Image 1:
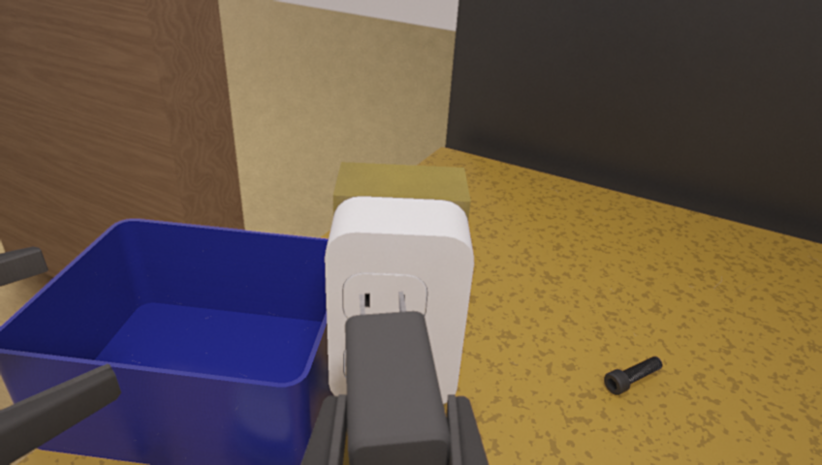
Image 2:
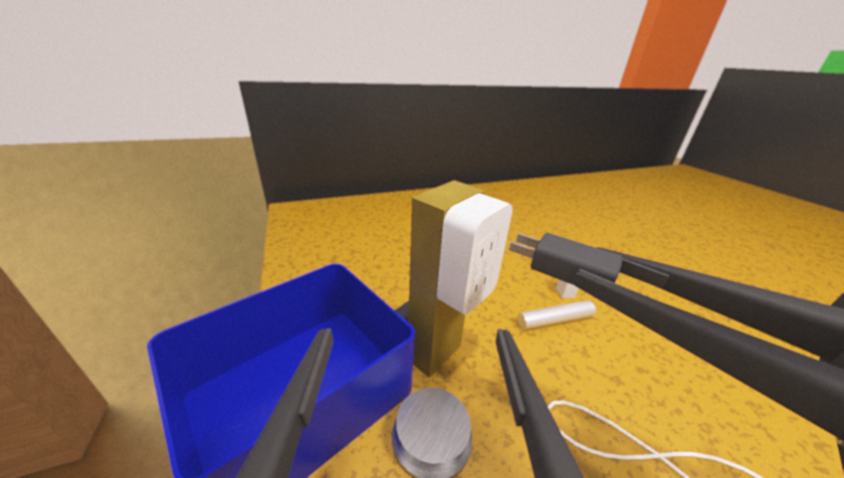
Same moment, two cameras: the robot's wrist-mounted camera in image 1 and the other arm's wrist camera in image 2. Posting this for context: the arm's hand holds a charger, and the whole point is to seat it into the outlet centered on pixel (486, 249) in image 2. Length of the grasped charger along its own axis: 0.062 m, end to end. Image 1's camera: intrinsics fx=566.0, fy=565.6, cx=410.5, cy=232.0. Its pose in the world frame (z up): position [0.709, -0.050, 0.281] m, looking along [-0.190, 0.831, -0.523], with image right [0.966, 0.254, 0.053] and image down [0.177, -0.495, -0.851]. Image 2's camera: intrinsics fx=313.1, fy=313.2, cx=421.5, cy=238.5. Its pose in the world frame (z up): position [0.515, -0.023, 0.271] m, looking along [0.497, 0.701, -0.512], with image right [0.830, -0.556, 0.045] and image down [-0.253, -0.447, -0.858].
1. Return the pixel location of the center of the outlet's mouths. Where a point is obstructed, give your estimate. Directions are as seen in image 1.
(384, 301)
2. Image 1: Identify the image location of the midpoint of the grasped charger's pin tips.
(381, 299)
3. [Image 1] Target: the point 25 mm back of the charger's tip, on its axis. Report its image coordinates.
(387, 354)
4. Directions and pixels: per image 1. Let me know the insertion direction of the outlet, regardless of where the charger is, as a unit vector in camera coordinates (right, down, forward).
[0.00, -0.52, 0.85]
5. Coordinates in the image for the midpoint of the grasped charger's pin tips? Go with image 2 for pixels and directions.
(513, 241)
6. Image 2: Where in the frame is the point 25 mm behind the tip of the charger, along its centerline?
(551, 254)
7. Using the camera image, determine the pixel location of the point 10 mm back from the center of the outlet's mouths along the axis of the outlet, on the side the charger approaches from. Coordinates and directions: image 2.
(499, 254)
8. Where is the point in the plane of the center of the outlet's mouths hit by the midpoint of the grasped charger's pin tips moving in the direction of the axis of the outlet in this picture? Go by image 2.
(489, 231)
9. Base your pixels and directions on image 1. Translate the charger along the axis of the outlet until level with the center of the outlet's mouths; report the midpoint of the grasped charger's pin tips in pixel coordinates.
(383, 267)
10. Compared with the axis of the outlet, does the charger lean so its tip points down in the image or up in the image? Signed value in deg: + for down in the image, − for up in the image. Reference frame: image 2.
3
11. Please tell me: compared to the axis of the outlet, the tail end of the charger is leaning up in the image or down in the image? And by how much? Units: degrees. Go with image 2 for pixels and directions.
3° up
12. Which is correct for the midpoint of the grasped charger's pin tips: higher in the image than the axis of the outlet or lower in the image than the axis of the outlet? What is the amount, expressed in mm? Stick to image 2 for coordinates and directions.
12.3 mm higher
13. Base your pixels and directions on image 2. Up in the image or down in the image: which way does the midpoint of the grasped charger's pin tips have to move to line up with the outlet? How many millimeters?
12.3 mm down
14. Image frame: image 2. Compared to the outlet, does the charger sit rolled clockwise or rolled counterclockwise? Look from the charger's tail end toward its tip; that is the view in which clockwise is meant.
Counterclockwise
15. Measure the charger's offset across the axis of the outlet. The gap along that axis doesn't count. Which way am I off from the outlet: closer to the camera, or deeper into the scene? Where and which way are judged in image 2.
Closer to the camera.
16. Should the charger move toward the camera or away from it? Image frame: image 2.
away
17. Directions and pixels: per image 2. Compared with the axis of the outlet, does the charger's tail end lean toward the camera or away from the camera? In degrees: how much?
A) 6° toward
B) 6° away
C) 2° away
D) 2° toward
B
